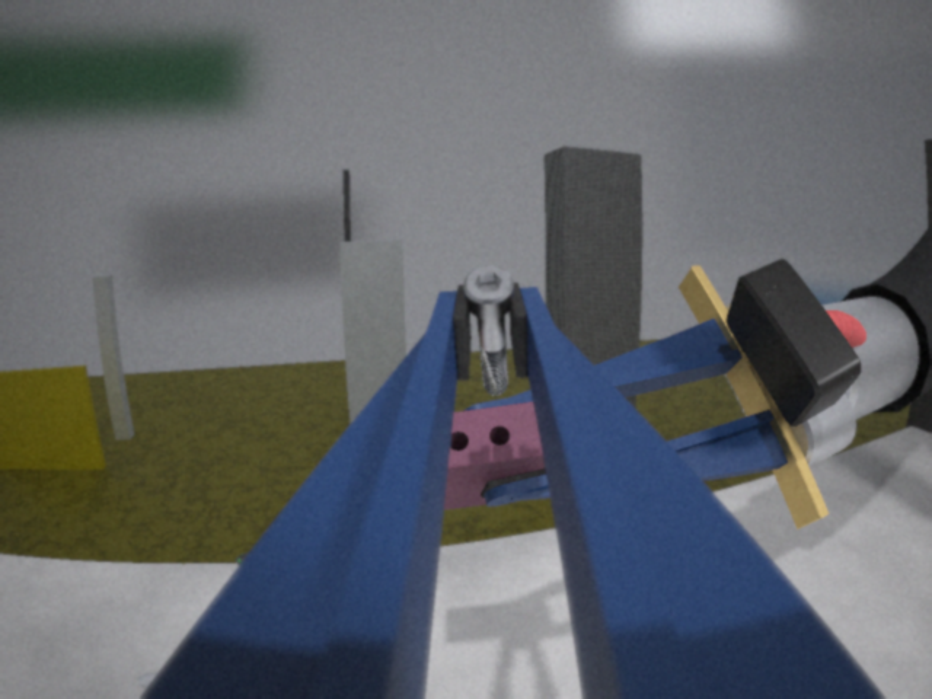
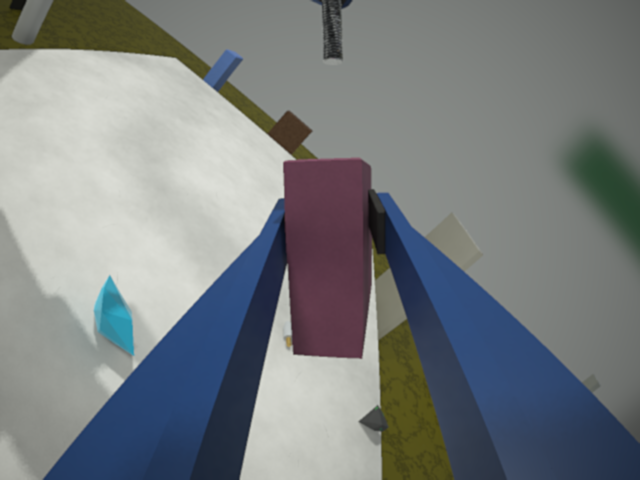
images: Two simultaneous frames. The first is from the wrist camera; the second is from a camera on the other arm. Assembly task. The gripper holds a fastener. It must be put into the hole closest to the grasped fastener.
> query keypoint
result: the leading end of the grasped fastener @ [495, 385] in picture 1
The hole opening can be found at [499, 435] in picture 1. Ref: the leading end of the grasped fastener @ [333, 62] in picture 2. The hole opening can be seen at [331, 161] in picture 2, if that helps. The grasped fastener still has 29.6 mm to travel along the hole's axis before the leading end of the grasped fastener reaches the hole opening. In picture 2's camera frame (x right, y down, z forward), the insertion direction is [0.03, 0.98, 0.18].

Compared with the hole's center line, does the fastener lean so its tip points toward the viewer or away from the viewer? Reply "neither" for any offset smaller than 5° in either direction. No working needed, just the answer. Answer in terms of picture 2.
neither
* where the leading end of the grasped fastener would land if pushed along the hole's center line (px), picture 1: [497, 431]
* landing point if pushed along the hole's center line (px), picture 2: [336, 161]
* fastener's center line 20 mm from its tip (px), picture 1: [492, 341]
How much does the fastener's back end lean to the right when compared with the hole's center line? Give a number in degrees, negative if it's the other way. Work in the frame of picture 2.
1
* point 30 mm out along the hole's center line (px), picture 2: [327, 60]
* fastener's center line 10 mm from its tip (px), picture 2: [332, 31]
